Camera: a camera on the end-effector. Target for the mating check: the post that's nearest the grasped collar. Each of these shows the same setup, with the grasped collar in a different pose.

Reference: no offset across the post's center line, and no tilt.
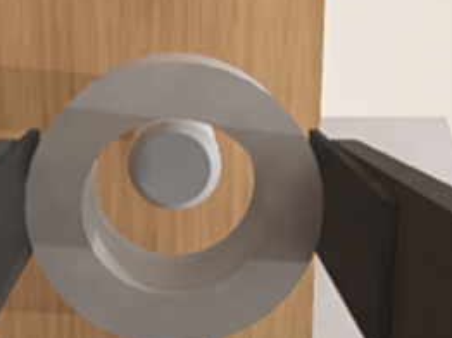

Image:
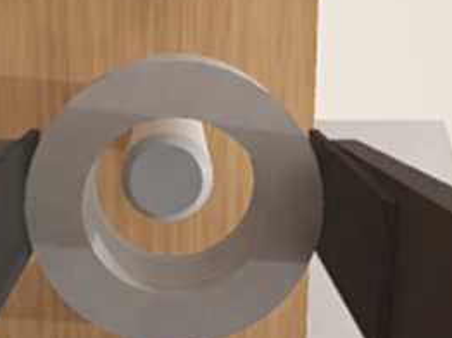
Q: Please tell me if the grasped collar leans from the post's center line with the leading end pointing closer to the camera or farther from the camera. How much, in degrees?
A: 0 degrees
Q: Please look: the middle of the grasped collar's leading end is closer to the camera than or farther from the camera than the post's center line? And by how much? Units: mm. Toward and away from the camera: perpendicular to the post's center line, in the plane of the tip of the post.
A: 2.5 mm closer
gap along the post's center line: 7.8 mm

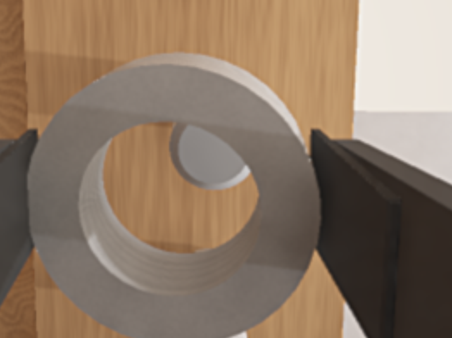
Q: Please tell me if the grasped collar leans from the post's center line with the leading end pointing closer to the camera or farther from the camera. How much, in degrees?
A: 1 degree closer
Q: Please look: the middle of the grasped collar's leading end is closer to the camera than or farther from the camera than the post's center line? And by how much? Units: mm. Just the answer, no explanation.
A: 2.3 mm farther
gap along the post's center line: 12.8 mm

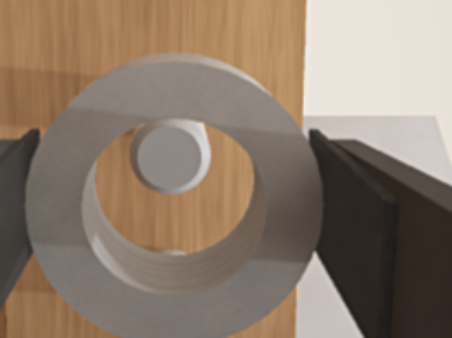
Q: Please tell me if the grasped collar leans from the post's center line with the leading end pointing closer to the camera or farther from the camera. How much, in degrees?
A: 0 degrees
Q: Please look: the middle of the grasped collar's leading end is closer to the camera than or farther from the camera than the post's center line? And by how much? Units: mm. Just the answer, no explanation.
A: 2.5 mm closer
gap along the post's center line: 23.8 mm

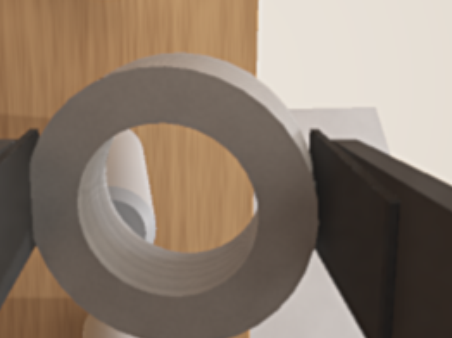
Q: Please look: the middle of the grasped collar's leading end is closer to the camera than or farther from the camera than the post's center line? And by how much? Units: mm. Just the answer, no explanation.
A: 11.7 mm closer
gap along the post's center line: 6.9 mm

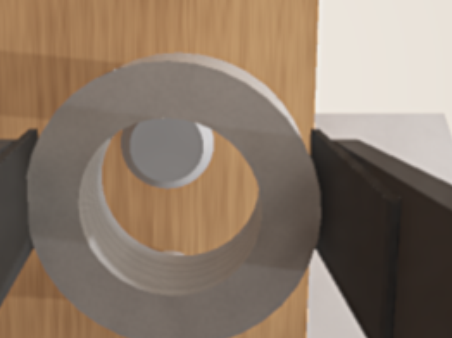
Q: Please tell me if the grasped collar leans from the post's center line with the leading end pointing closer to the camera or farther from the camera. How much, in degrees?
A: 0 degrees
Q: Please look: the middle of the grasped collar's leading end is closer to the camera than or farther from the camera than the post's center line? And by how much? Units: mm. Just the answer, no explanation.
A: 4.1 mm farther
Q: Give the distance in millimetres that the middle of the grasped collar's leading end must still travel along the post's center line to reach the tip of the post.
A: Unclear from nearly end-on: roughly 3 to 15 mm. A side view would settle it.
